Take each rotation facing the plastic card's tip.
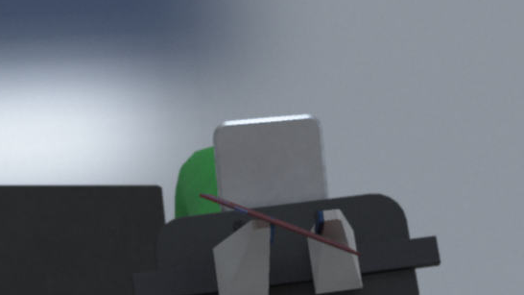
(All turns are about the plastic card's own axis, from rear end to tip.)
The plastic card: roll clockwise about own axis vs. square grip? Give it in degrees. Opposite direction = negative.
27.5
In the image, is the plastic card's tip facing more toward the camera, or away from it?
Toward
